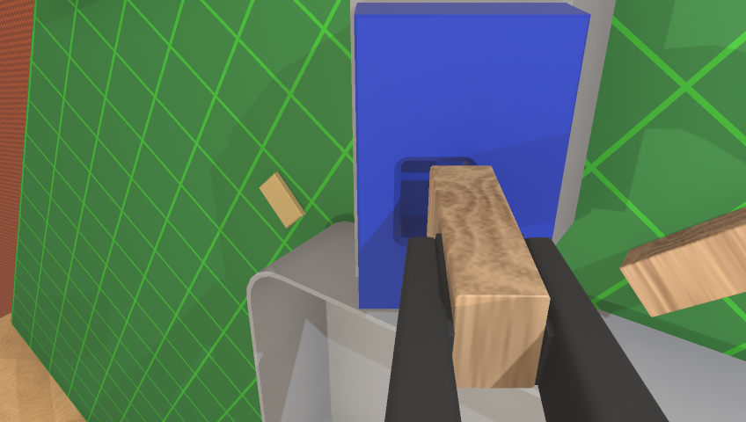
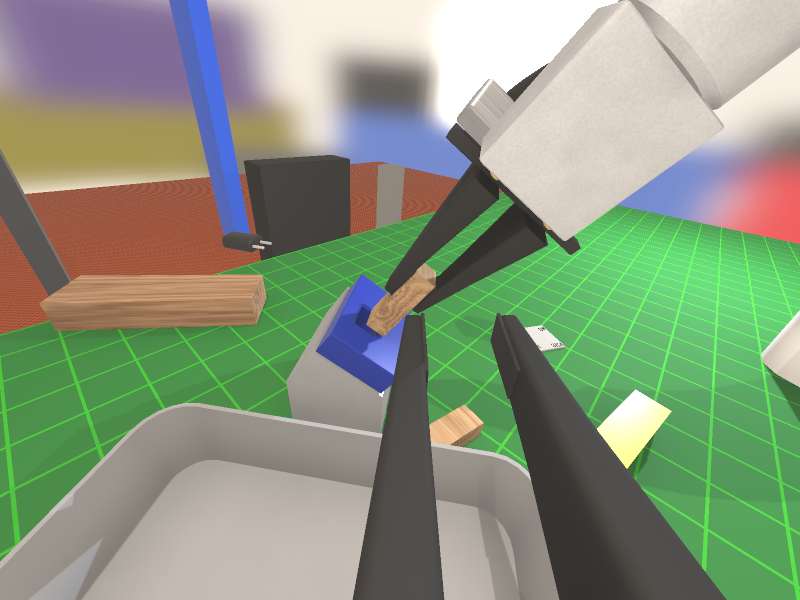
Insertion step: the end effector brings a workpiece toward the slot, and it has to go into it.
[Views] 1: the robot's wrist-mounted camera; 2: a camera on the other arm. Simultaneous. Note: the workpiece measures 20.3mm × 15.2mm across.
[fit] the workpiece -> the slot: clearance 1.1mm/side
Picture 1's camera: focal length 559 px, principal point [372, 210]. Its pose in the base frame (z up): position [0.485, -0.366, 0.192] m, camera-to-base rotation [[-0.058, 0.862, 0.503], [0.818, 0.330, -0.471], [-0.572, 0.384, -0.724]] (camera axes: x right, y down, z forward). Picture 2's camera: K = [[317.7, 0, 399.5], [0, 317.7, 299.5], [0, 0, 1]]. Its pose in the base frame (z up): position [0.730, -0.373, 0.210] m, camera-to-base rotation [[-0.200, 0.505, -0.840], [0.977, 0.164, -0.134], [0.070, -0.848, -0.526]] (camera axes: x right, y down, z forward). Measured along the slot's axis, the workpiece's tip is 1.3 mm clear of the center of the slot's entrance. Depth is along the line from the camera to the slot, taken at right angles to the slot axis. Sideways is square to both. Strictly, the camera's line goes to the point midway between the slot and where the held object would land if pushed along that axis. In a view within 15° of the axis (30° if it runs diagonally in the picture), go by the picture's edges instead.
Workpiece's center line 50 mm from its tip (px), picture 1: [494, 332]
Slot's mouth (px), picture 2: [369, 319]
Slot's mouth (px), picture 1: [434, 203]
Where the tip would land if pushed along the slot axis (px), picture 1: [457, 199]
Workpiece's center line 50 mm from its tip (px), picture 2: [423, 275]
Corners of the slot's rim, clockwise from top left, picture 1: [401, 163], [471, 163], [464, 241], [399, 241]
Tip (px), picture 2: [377, 322]
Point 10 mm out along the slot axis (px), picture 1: [437, 222]

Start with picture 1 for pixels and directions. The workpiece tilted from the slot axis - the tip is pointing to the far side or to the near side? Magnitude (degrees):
0°
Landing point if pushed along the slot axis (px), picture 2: [376, 323]
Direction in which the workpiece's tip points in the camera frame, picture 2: [-0.62, 0.63, 0.48]
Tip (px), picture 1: [458, 202]

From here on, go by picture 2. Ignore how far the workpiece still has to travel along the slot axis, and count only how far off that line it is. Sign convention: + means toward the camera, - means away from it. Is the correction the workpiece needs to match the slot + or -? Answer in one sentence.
The correction is +.

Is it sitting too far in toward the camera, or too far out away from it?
Too far out away from it
